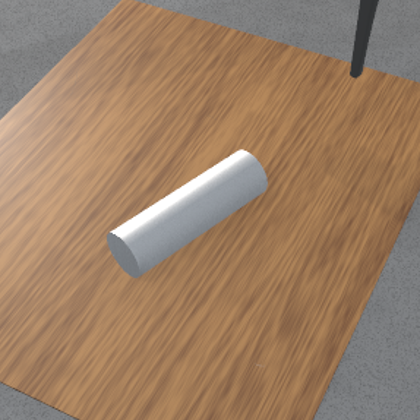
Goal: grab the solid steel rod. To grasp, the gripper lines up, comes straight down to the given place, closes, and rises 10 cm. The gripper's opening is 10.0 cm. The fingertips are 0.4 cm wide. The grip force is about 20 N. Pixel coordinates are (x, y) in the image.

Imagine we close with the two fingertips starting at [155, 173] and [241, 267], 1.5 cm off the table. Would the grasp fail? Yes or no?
No
